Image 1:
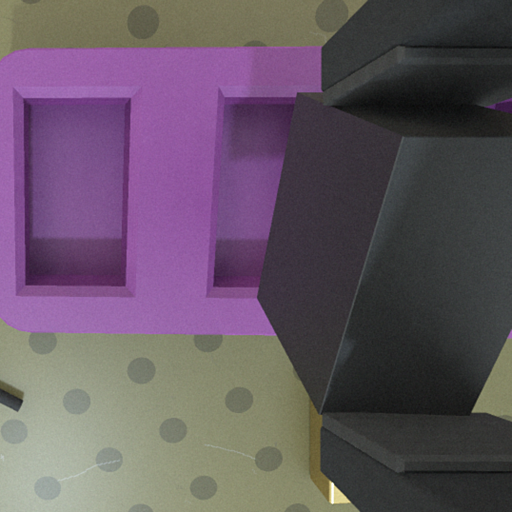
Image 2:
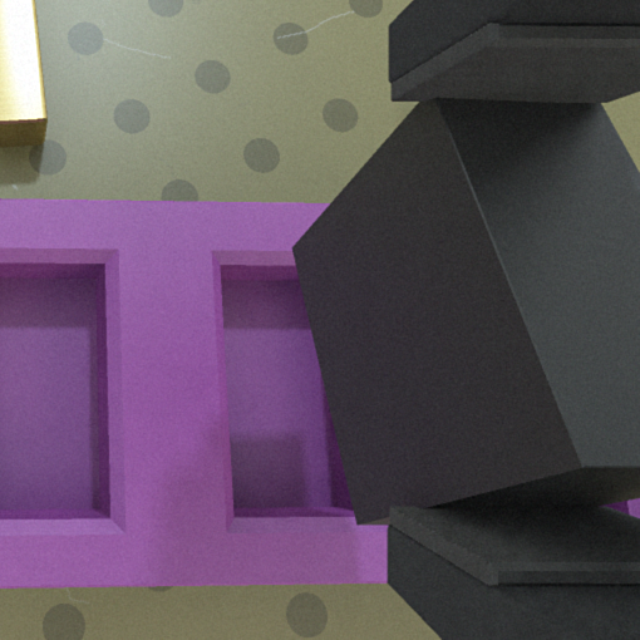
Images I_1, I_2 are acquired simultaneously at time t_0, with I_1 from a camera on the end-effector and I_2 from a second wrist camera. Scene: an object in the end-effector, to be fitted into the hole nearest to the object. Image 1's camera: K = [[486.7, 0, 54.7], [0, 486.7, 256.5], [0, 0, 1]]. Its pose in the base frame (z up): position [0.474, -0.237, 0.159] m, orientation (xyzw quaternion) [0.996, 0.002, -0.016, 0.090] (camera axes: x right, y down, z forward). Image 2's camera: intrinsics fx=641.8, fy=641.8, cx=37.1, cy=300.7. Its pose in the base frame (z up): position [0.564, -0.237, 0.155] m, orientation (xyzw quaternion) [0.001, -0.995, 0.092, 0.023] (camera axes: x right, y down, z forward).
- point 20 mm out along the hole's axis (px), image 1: [323, 202]
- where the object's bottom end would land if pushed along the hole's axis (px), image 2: [303, 384]
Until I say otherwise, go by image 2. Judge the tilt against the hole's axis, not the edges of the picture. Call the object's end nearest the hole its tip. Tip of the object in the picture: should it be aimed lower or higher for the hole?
higher
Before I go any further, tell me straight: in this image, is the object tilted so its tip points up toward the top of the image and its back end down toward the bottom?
No
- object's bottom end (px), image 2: [388, 373]
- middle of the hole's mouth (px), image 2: [300, 386]
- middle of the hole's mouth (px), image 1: [275, 196]
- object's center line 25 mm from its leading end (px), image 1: [416, 279]
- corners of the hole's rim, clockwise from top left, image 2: [224, 261], [357, 263], [382, 518], [238, 519]
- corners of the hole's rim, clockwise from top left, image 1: [227, 95], [340, 95], [320, 290], [215, 289]
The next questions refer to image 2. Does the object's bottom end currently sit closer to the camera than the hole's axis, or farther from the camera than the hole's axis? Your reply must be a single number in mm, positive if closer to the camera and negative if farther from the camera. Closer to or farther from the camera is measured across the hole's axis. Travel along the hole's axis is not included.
-0.5
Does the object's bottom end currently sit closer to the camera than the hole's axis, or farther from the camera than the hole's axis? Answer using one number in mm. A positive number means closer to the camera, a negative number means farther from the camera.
-0.5
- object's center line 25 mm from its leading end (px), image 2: [550, 277]
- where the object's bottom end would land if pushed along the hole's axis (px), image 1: [273, 197]
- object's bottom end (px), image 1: [330, 205]
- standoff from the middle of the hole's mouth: 23.3 mm
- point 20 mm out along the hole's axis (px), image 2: [369, 378]
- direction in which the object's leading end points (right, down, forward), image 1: [0.09, -0.45, 0.89]
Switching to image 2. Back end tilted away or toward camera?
away
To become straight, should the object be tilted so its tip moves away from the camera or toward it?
It should be tilted so its tip moves away from the camera.
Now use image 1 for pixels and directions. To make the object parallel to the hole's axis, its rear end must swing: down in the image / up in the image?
up
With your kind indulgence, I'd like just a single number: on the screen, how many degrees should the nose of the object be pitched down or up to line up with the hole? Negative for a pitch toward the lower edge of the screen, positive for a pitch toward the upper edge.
-17°
